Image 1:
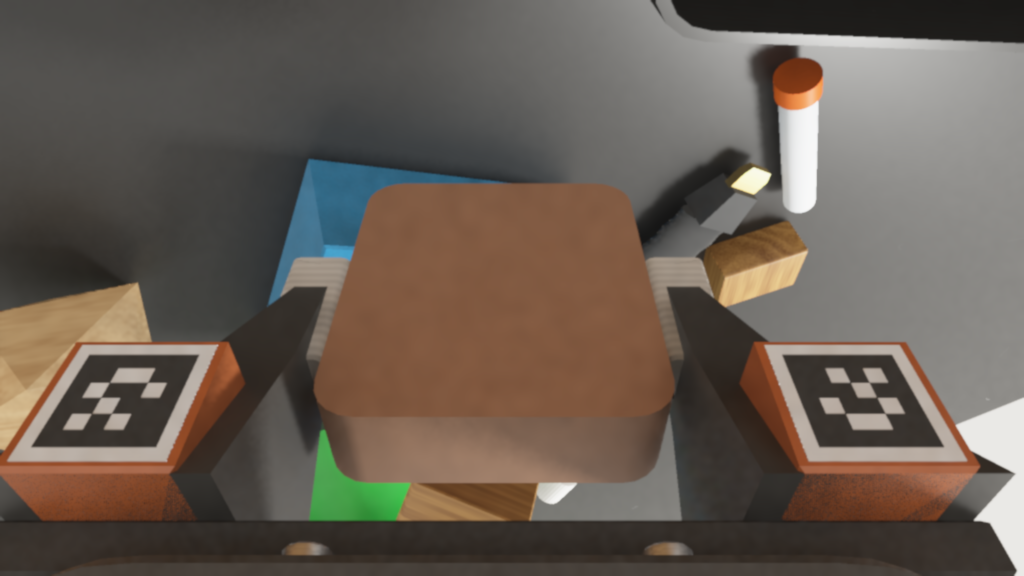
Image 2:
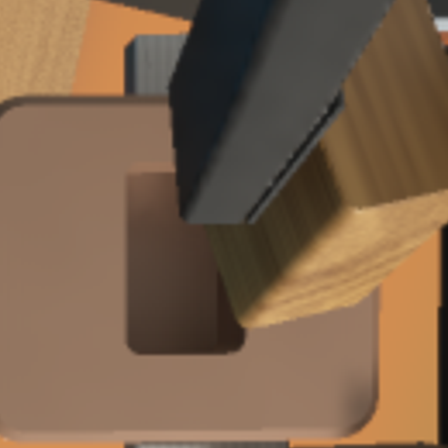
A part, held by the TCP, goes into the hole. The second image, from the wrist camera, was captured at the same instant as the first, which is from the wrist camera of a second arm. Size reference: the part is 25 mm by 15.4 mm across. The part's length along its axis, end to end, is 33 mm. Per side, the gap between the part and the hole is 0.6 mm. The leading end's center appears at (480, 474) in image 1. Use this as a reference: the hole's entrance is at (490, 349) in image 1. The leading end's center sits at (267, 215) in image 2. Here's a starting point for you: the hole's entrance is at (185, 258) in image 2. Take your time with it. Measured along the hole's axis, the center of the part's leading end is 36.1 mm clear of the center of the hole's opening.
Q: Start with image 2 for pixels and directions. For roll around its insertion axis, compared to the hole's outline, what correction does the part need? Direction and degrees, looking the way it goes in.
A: Clockwise 13°
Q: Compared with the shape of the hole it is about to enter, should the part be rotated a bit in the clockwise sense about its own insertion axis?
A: Yes
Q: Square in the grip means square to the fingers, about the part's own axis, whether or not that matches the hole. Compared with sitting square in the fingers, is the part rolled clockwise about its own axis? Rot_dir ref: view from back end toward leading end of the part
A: no
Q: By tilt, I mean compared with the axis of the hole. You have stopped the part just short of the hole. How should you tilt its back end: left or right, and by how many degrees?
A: Left, 2°
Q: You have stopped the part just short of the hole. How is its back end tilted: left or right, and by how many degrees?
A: Right, 2°
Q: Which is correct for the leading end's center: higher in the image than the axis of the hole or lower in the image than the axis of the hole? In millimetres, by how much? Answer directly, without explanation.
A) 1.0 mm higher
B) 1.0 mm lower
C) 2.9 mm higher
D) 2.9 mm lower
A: C
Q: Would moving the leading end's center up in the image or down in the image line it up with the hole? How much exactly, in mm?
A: down, 2.9 mm
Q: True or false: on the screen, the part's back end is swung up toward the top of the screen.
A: True
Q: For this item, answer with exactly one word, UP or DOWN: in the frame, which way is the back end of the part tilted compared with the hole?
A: UP
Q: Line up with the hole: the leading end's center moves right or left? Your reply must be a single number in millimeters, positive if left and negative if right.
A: 0.5
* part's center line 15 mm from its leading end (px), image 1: (460, 514)
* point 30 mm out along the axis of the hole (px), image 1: (493, 454)
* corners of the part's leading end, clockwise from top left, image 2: (170, 131), (293, 104), (366, 301), (239, 332)
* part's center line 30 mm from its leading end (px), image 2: (368, 91)
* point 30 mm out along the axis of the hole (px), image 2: (247, 245)
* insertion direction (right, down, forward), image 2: [-0.04, -0.05, 1.00]
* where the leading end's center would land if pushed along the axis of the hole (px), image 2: (189, 236)
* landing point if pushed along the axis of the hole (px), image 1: (473, 351)
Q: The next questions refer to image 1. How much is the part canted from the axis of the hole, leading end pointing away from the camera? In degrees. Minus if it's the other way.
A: 1
